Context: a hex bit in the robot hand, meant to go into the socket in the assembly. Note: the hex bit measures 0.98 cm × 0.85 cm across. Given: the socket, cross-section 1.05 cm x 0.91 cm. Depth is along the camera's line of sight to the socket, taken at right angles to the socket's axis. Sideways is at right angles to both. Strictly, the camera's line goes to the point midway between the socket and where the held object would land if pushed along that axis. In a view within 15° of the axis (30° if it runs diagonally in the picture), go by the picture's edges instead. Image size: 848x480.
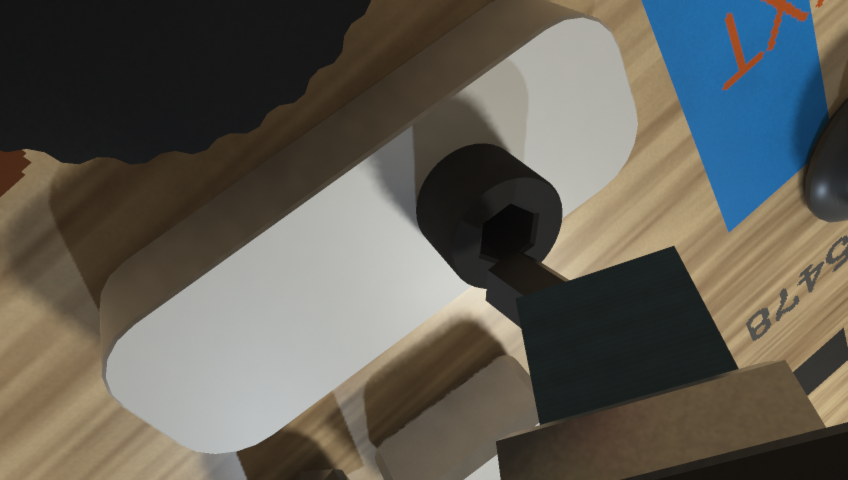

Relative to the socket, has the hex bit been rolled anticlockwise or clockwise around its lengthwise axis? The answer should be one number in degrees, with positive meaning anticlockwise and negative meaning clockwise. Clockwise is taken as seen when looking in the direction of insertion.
-3
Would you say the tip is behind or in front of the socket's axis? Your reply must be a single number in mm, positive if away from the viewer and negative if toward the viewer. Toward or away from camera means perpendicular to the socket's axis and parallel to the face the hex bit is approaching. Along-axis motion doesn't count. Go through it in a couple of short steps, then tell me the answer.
Tip at (508, 277), socket at (509, 235)
Gap along the axis ≈ 6.6 mm
Pushed straight in, it lands at (486, 255)
Its miss has a component of 2.3 px toward the viewer
Scale that way ≈ 4.64 px/mm
Offset = 2.3 / 4.64 = 0.5 mm
Final answer: -0.5
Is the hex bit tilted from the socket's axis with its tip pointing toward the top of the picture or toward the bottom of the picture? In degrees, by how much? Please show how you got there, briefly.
Tip at (508, 277)
10 mm back along its center line: (552, 308)
If it were straight, that would be at (546, 317)
The difference has a component of 10.1 px toward the top of the picture
At about 7.46 px/mm, that's 10.1 / 7.46 = 1.4 mm
Its tail end leans asin(1.4 / 10) = 8° that way, so its tip points toward the bottom of the picture
Final answer: 8 degrees down
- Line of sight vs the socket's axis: 44 degrees
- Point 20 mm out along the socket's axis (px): (588, 308)
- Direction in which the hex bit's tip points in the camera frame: [-0.49, -0.36, 0.80]
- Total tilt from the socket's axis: 8 degrees
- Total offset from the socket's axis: 4.7 mm
